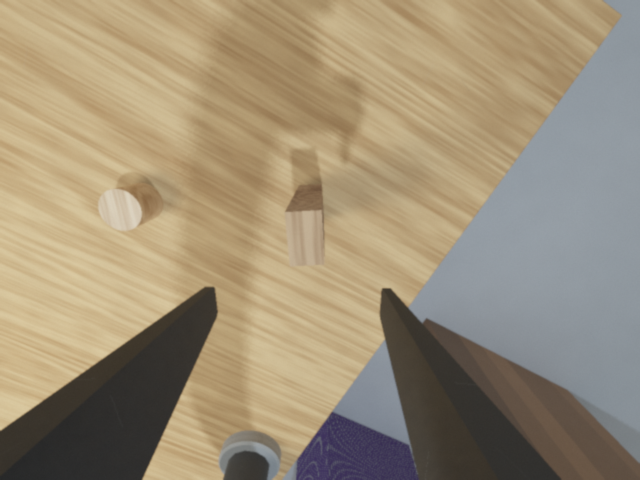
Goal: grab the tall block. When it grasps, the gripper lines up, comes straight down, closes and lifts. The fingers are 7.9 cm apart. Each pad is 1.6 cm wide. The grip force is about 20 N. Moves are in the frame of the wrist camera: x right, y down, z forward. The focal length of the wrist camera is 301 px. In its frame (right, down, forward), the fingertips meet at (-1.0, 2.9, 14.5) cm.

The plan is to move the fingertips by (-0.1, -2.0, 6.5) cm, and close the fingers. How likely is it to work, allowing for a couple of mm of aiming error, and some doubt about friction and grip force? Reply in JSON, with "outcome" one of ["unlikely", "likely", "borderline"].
{"outcome": "unlikely"}
